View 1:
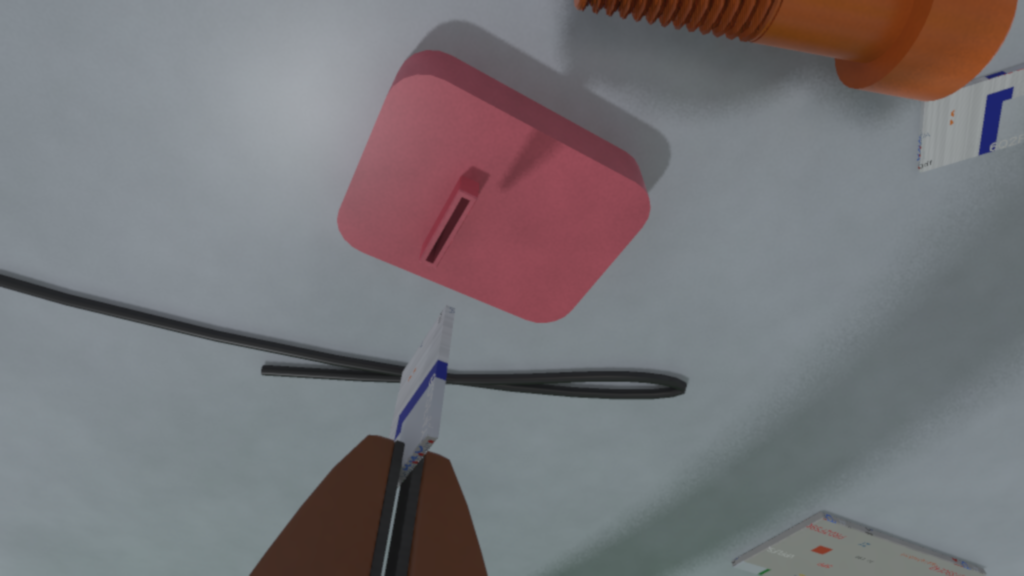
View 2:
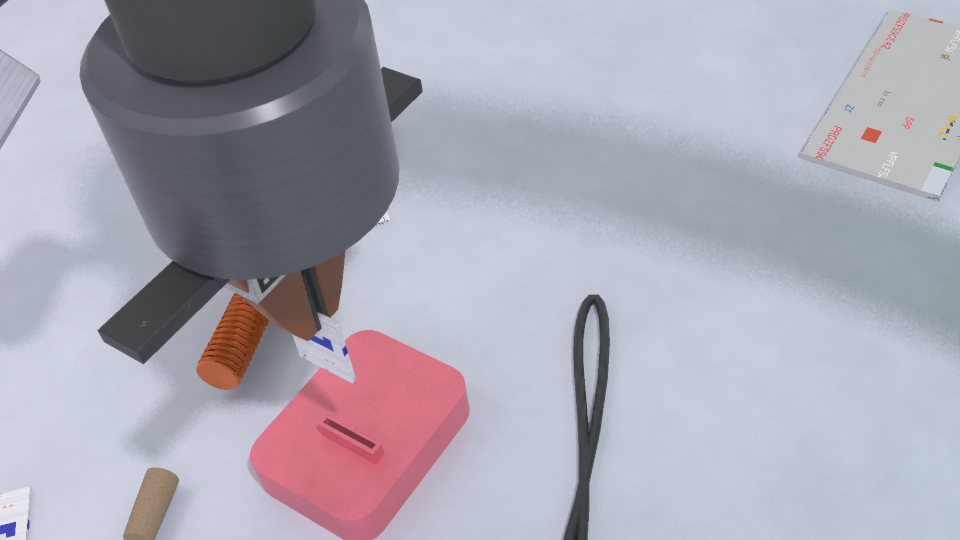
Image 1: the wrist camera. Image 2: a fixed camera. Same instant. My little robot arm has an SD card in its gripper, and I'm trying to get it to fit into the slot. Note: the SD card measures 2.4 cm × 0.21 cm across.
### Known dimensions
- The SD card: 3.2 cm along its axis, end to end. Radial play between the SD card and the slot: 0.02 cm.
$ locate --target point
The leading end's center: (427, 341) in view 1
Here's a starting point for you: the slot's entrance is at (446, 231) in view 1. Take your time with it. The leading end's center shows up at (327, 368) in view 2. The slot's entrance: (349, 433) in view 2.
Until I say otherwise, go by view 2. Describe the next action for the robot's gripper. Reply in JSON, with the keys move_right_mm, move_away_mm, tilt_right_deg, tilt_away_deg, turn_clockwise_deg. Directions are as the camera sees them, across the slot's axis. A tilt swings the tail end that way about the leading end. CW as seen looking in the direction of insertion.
{"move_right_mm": 0.0, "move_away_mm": 0.0, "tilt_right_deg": 0, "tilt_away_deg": 0, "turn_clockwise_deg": 0}
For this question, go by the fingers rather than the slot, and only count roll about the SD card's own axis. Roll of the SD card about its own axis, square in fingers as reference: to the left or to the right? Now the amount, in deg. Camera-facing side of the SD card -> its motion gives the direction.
0 degrees
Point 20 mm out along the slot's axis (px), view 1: (438, 277)
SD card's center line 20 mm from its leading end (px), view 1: (414, 415)
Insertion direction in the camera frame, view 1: [0.01, -0.65, 0.76]
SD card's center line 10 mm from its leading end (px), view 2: (322, 350)
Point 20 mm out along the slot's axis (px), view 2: (339, 403)
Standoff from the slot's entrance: 42 mm
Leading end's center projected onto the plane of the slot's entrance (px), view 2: (349, 433)
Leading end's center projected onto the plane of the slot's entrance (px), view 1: (446, 231)
